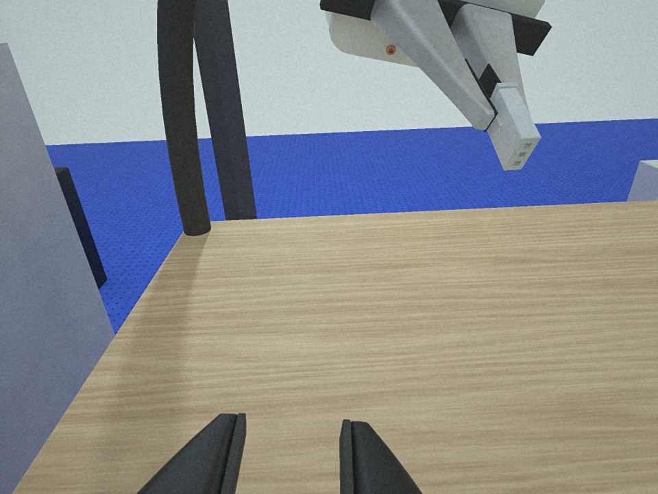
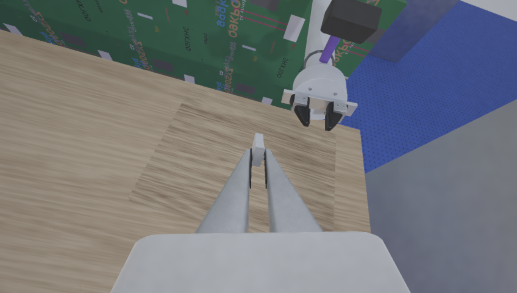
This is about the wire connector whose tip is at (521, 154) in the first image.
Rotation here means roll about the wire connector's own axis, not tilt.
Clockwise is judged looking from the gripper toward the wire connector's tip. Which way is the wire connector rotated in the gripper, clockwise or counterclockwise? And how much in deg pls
Clockwise, 13.6°
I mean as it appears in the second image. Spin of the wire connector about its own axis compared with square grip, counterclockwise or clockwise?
Clockwise
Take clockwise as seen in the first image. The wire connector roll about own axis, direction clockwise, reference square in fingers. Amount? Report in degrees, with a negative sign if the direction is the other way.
-13.6
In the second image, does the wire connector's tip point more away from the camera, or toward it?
Away
